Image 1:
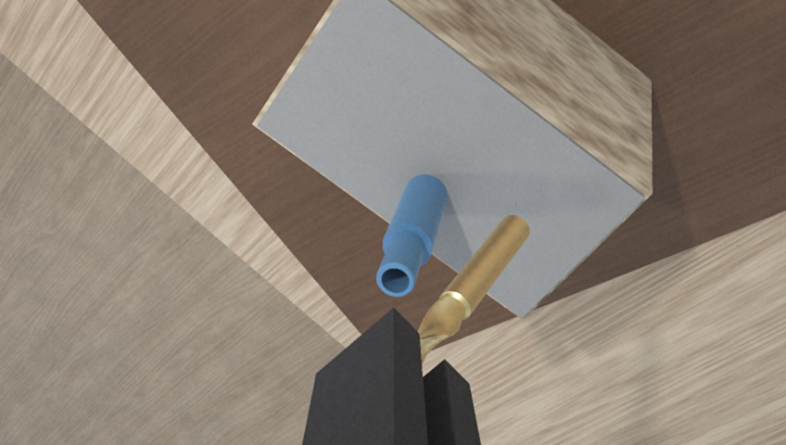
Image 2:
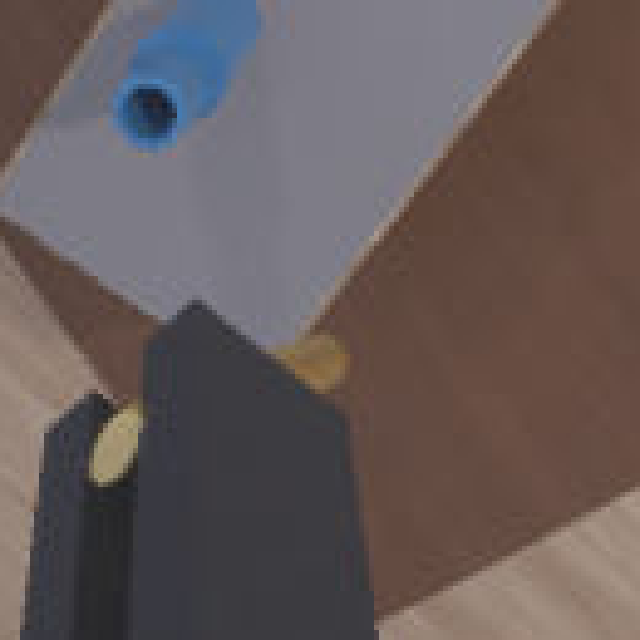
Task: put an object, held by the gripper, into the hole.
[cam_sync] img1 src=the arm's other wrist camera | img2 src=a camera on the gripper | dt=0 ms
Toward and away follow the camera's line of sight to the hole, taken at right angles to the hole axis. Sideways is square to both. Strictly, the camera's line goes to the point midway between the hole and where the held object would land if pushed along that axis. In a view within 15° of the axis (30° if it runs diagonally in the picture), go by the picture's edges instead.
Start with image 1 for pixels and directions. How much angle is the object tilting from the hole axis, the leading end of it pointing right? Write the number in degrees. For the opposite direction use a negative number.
18
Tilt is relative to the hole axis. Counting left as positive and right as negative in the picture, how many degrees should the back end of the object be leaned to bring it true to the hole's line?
-18°
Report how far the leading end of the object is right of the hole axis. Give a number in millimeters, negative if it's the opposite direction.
26.0
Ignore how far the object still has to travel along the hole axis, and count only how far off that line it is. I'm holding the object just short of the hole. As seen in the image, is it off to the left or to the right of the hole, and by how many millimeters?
To the right, 26.0 mm
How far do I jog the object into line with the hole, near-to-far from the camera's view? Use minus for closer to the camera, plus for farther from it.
+28.5 mm
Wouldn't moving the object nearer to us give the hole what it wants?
No
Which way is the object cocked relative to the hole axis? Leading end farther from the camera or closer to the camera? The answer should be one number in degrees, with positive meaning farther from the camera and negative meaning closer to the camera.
-11
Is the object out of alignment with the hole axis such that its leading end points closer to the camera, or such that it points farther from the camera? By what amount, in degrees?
Closer, 11°
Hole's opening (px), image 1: (395, 280)
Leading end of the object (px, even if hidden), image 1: (516, 226)
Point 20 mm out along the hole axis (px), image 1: (380, 322)
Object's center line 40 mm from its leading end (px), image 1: (436, 328)
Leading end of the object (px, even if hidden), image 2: (321, 360)
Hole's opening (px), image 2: (148, 113)
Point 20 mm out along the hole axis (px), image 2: (112, 159)
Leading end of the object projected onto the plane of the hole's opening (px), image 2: (328, 328)
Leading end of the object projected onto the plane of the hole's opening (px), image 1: (518, 208)
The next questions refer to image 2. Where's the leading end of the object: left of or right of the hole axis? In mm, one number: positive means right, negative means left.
33.9
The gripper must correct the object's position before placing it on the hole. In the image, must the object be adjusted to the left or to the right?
To the left
